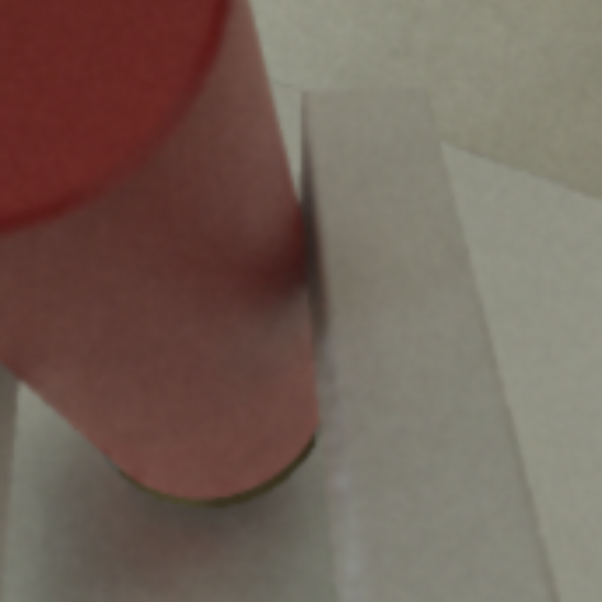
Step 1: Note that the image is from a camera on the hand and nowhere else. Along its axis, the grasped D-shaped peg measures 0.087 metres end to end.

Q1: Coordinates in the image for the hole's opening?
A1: (204, 374)
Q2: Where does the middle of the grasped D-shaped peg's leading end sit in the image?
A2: (202, 362)
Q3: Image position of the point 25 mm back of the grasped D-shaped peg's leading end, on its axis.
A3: (163, 297)
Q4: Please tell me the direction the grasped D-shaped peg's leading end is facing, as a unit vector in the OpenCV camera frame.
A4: [0.12, 0.42, 0.90]
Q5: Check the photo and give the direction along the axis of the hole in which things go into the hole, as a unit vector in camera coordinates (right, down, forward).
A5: [0.01, 0.47, 0.88]
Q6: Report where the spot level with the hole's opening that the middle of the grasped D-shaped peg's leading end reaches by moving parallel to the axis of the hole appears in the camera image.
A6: (201, 384)
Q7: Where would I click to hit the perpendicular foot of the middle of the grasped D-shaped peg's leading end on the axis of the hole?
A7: (205, 351)
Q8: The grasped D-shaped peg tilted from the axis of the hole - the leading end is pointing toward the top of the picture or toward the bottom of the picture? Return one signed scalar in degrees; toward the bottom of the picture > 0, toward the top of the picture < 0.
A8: -3
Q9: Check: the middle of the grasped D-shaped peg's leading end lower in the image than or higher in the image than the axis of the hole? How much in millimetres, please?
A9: 0.8 mm lower
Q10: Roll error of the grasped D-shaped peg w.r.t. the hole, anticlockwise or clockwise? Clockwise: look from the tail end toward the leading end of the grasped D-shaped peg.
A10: Anticlockwise
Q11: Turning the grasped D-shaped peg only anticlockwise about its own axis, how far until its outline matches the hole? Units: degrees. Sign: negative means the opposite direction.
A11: -22
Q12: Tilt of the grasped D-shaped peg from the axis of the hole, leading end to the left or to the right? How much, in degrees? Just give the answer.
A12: 6 degrees right
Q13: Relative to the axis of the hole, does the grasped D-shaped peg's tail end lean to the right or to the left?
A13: Left
